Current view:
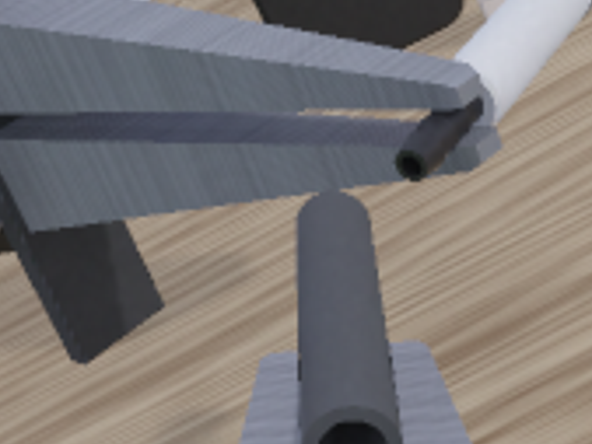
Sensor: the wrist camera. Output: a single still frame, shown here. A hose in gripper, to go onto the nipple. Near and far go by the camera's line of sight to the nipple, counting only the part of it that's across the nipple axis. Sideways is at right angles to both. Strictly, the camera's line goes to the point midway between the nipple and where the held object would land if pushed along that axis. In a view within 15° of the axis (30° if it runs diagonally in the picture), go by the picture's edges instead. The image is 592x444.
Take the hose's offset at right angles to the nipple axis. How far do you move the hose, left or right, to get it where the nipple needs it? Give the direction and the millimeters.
2 mm right
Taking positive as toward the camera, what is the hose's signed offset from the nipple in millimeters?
-3 mm
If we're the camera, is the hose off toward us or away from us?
away from us
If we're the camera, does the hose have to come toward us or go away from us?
toward us
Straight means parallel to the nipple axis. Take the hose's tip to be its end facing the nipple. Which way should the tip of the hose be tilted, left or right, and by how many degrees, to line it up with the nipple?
Right, 16 degrees
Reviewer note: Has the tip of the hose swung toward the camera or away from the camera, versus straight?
The tip has swung 27° away from the camera.
